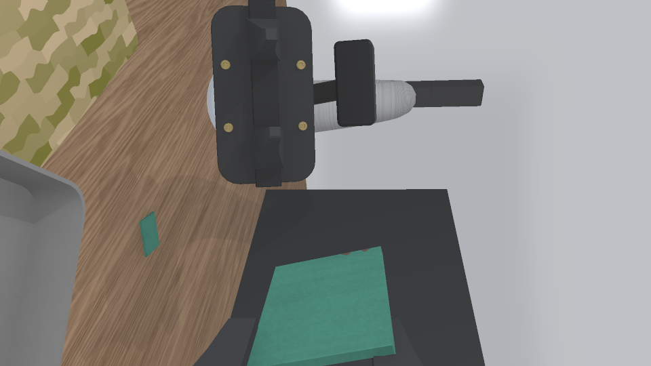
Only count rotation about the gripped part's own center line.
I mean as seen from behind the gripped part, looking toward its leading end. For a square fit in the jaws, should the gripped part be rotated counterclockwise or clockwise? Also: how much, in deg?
12 degrees clockwise
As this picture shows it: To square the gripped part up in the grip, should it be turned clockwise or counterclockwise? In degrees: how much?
12 degrees clockwise
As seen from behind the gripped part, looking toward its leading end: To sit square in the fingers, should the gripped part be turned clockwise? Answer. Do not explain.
Yes
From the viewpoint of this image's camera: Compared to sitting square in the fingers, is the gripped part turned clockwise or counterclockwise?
Counterclockwise
